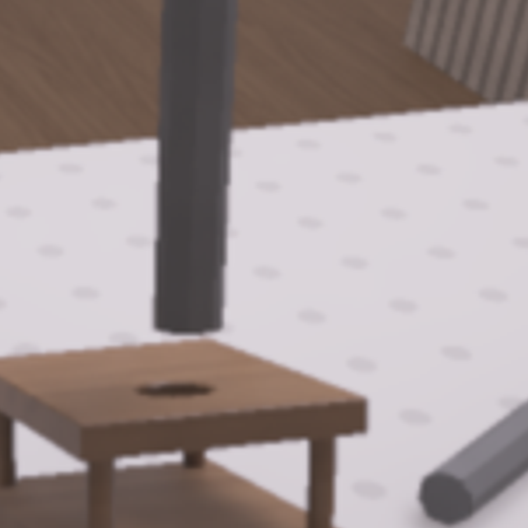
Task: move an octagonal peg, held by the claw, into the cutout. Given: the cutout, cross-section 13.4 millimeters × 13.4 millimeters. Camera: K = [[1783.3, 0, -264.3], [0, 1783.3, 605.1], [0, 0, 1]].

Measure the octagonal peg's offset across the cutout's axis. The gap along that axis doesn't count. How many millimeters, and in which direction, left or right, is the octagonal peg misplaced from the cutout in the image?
2.1 mm, right
